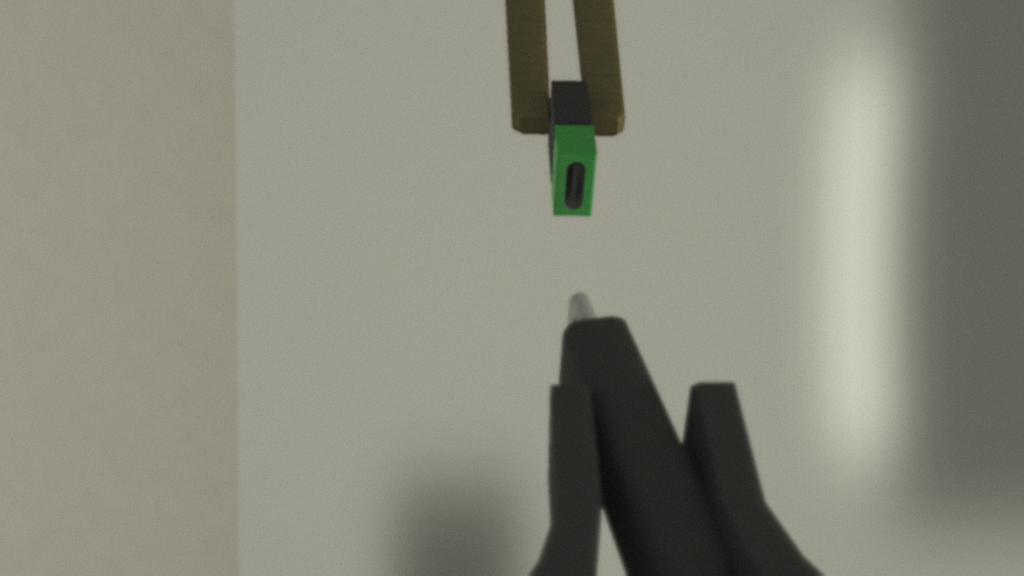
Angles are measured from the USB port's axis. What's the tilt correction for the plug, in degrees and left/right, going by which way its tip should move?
11° right
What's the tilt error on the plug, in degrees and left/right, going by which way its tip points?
11° left
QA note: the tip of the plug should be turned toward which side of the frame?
Right
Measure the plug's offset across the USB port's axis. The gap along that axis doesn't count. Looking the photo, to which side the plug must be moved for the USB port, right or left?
Right
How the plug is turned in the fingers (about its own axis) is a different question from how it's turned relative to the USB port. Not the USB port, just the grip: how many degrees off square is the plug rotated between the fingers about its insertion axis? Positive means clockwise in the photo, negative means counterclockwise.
2°
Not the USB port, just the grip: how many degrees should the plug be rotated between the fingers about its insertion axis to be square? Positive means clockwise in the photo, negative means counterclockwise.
-2°
